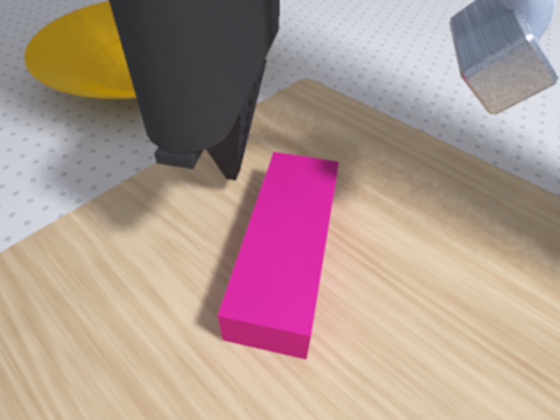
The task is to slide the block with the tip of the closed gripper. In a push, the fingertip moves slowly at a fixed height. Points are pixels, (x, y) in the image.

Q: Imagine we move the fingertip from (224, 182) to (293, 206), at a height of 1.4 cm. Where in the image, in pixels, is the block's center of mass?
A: (287, 240)

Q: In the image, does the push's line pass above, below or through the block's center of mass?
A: Above it

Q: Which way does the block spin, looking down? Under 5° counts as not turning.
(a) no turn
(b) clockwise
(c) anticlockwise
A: b
